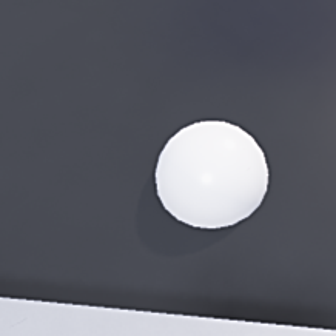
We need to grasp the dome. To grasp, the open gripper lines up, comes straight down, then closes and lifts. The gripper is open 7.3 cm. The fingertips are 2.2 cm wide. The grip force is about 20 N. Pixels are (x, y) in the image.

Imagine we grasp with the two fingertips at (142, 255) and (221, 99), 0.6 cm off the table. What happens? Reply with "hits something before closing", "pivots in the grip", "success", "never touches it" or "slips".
success
